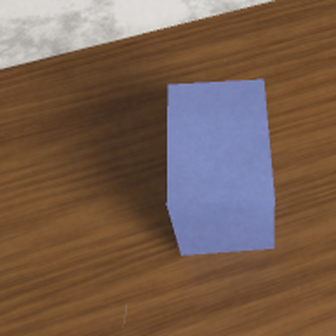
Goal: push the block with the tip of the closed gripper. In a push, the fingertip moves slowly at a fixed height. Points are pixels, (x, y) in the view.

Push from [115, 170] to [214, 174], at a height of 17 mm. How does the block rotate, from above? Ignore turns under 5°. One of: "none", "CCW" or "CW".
none
